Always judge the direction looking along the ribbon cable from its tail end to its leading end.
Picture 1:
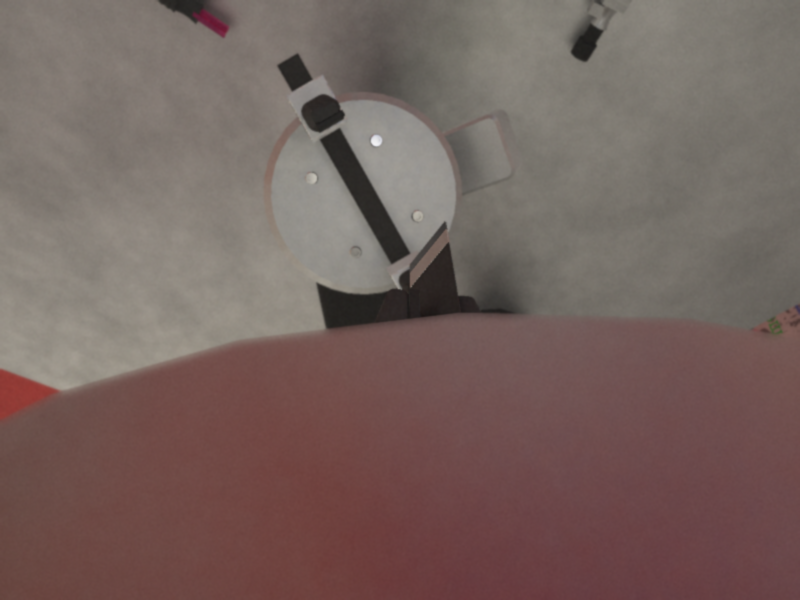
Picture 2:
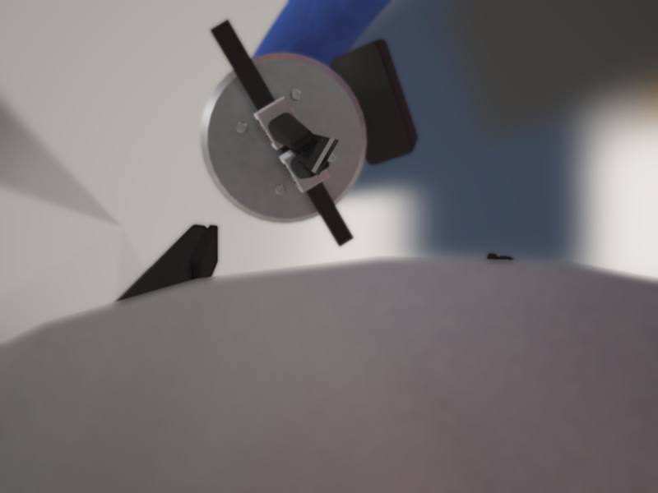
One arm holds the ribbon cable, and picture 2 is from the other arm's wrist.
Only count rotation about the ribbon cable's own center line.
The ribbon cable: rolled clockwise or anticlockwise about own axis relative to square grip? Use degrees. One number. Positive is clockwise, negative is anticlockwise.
29.0
